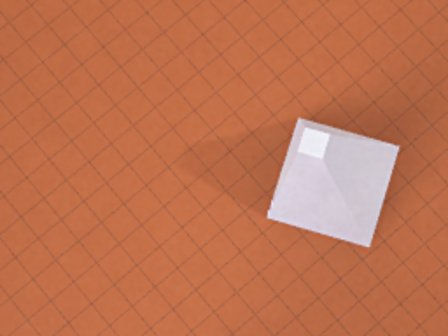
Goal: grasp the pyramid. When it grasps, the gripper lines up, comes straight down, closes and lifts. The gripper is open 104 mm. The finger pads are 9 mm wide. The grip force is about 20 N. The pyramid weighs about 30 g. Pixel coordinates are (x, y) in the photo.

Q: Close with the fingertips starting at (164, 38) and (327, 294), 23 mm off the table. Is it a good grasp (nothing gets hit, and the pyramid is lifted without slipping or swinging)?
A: No
